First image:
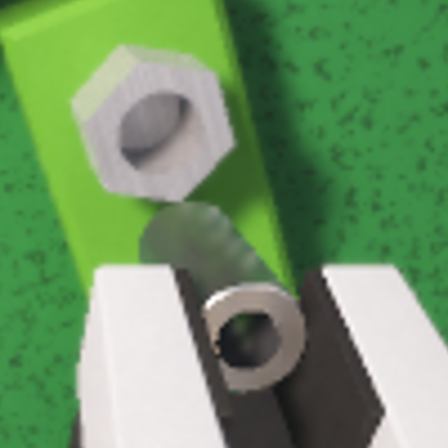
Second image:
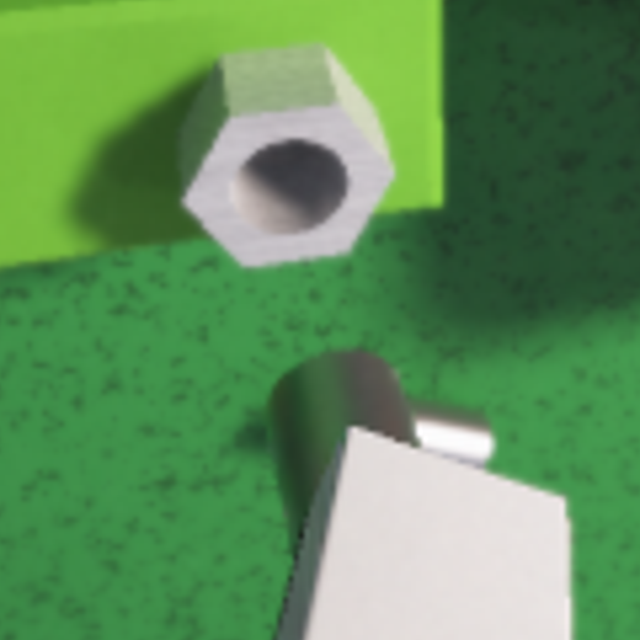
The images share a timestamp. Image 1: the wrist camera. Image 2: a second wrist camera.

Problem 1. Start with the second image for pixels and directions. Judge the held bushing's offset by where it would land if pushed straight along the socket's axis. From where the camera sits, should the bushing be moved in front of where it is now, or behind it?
behind
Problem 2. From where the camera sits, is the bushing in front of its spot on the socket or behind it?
in front
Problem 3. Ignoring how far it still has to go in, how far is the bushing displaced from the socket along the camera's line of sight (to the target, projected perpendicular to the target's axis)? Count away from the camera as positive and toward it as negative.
-6.5 mm
